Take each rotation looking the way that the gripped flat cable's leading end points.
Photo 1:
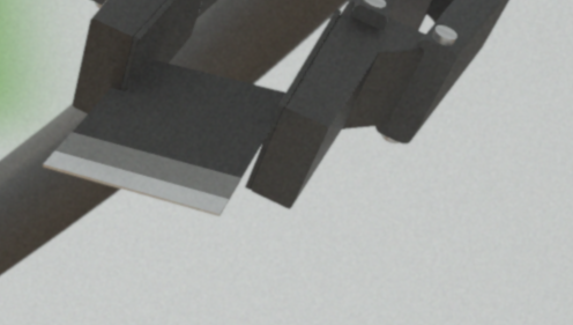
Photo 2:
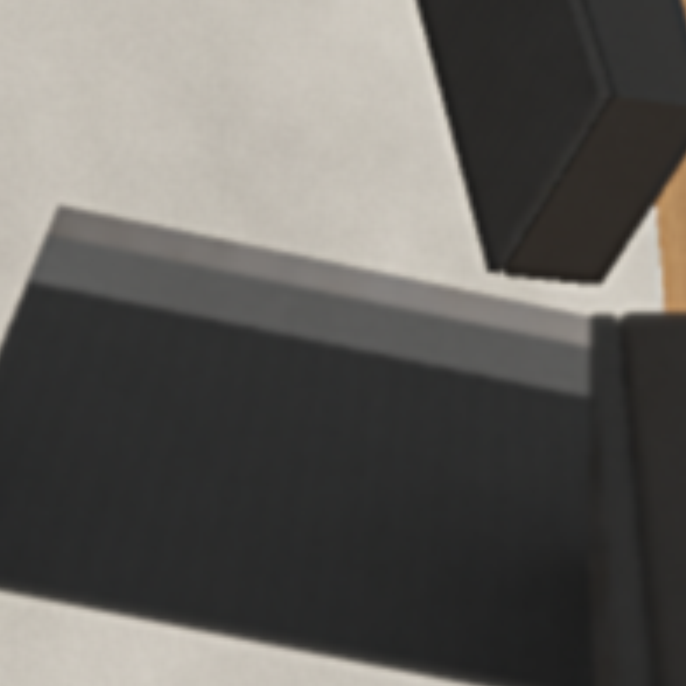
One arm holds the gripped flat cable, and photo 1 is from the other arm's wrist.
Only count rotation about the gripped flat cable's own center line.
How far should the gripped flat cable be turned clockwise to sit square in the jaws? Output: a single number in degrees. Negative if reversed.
-13

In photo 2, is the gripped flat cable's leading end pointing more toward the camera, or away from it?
away
